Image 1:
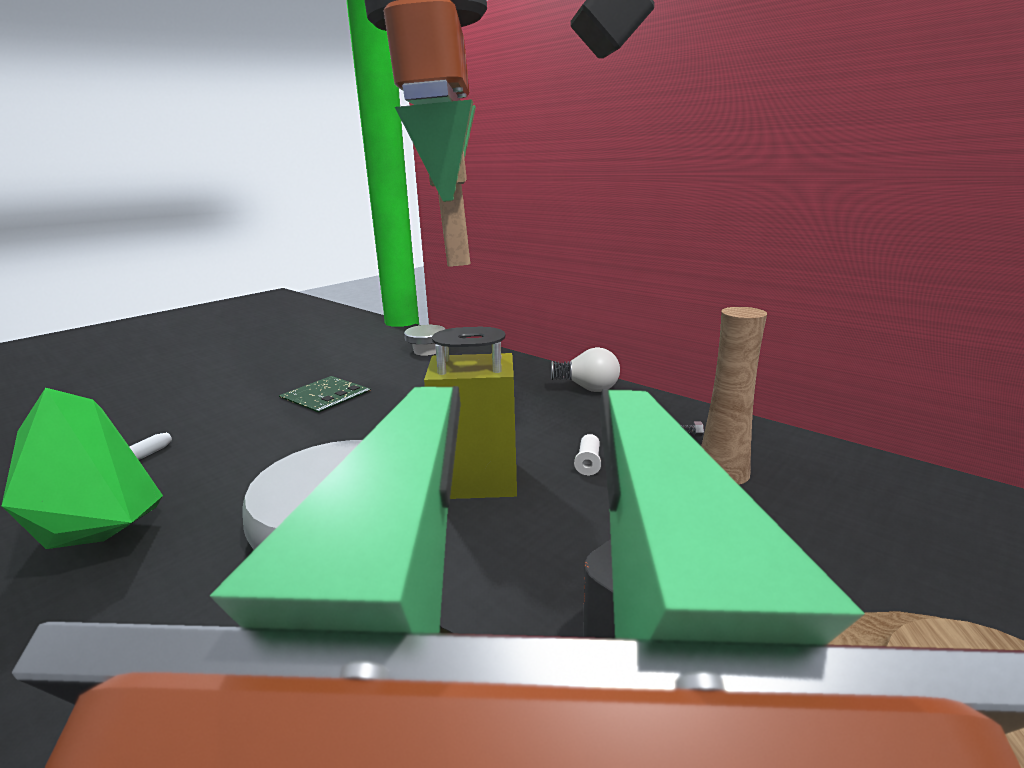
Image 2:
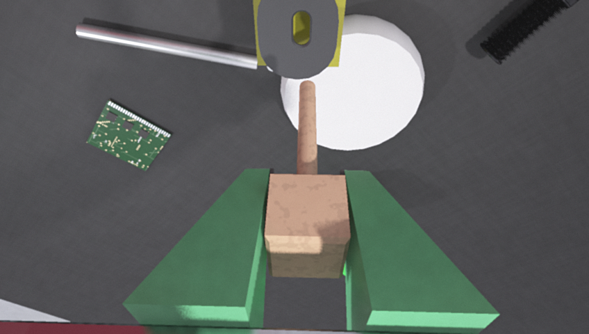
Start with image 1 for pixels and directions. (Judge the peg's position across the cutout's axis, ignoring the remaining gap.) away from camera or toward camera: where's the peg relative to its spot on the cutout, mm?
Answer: toward camera, 2.7 mm
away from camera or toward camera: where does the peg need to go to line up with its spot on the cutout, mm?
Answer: away from camera, 2.7 mm
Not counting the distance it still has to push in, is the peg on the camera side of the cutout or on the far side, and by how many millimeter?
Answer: On the camera side, 2.7 mm.
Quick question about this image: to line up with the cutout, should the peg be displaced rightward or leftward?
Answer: It should be displaced rightward.
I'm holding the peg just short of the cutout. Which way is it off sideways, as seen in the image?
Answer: Left.
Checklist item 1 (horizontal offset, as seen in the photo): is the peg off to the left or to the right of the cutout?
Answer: Left
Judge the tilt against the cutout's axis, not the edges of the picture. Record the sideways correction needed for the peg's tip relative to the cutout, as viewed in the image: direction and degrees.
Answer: Left, 3°
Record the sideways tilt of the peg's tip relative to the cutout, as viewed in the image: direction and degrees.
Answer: Right, 3°
